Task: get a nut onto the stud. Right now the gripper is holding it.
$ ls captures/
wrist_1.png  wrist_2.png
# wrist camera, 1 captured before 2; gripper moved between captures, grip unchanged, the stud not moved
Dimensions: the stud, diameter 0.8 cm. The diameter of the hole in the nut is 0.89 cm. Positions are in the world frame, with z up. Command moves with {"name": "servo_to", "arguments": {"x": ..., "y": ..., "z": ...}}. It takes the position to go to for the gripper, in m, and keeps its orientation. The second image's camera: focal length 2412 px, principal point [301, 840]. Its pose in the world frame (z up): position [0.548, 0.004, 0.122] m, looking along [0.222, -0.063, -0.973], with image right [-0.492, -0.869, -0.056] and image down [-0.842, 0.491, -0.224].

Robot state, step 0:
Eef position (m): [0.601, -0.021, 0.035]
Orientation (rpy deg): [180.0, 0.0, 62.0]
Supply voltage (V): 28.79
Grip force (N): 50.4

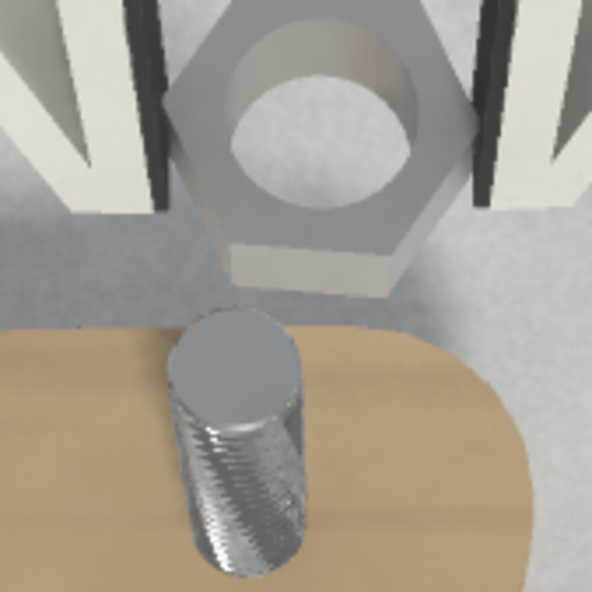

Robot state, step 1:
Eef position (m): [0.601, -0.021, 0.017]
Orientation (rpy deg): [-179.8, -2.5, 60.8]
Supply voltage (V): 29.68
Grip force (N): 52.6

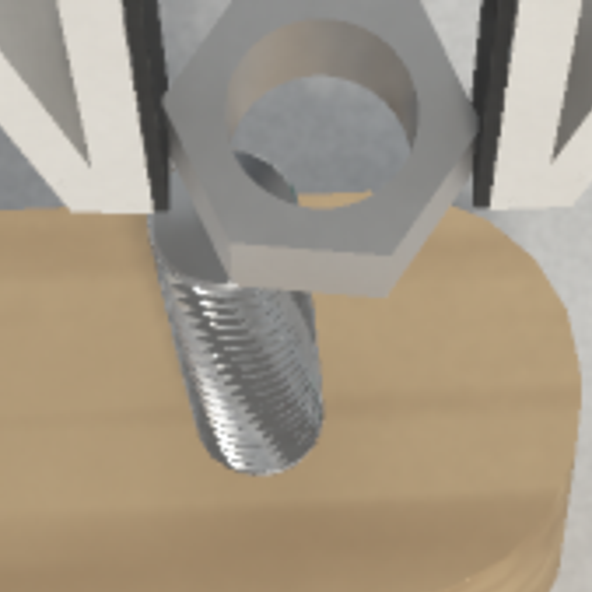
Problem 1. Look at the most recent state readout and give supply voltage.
29.68 V
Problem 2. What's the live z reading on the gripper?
0.017
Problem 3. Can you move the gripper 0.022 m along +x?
{"name": "servo_to", "arguments": {"x": 0.623, "y": -0.021, "z": 0.017}}
